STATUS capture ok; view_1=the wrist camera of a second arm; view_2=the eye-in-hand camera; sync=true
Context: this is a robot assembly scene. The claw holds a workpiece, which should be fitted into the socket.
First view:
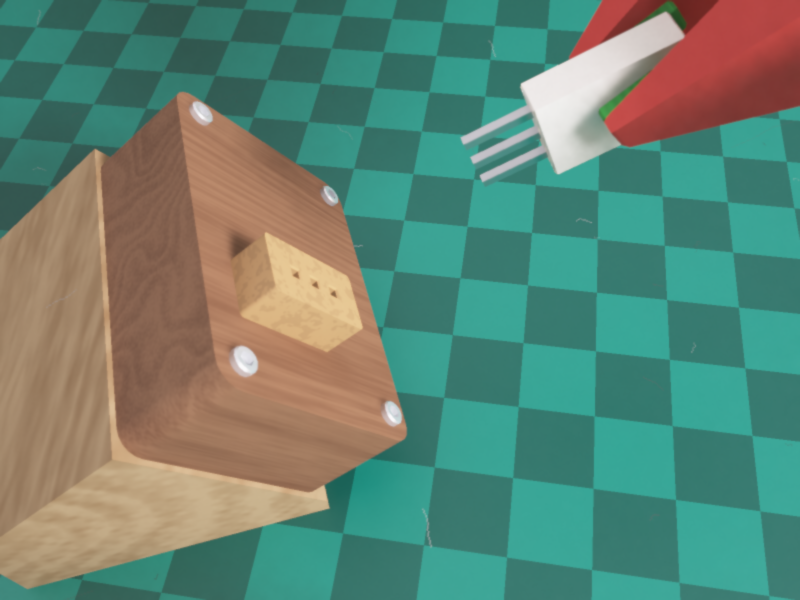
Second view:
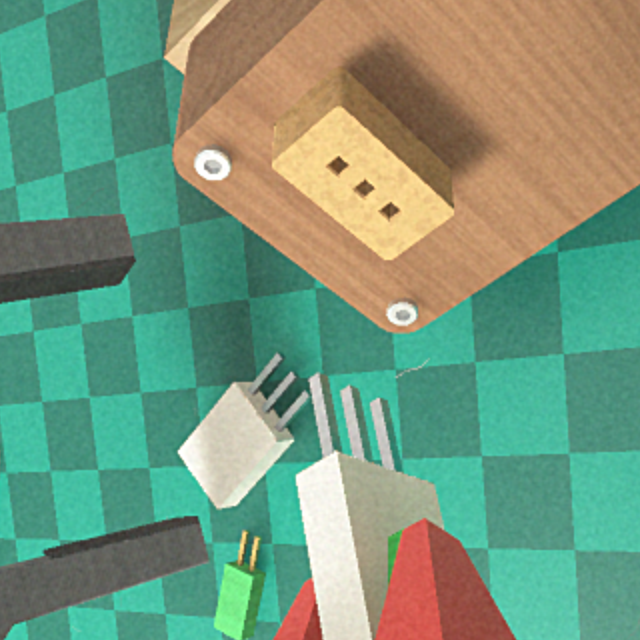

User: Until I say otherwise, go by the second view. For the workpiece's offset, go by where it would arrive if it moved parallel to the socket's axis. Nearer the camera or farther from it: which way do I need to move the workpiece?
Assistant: Farther from it.
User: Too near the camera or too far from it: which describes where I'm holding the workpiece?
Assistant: Too near the camera.
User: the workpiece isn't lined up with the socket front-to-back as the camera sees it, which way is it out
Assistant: forward, toward the camera
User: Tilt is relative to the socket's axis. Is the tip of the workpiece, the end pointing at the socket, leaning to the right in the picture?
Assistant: No
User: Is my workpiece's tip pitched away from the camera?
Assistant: No.
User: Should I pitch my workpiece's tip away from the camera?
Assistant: Yes.
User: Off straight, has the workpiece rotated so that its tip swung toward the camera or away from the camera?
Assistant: Toward the camera
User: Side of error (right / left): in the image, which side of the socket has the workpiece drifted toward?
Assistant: Left
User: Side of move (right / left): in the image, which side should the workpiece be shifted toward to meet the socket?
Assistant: Right
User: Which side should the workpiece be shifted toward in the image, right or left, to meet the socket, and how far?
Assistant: Right, 2.2 mm
